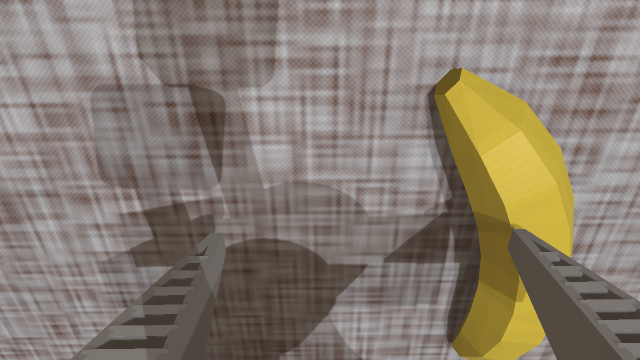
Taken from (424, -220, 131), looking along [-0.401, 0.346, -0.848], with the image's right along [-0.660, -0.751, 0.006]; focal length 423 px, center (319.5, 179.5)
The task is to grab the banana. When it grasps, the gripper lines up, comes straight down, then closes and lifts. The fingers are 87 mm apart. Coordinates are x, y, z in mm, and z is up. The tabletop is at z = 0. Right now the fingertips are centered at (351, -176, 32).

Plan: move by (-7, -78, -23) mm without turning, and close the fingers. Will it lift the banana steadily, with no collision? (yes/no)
no

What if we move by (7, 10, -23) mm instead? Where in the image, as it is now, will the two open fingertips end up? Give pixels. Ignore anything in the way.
(203, 203) and (450, 200)
